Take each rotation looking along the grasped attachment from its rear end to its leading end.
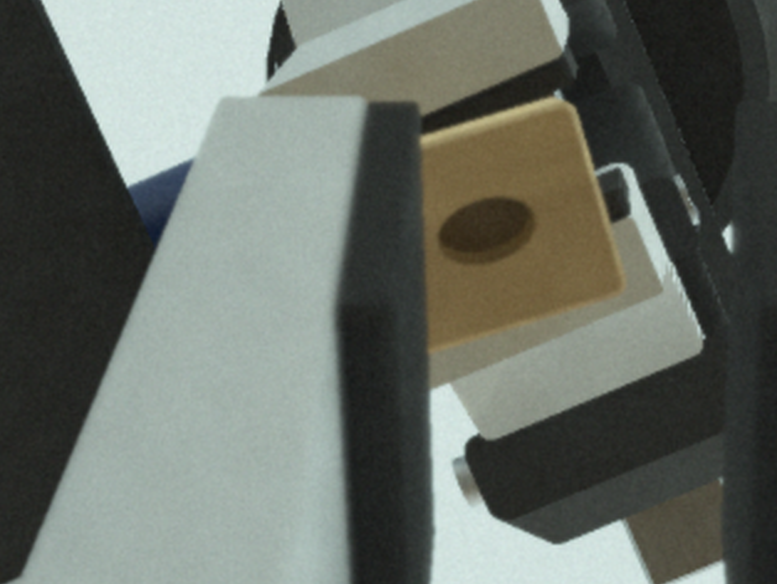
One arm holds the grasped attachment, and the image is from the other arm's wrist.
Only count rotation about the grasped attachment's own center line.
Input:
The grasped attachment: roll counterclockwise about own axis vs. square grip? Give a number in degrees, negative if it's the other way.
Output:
6.6
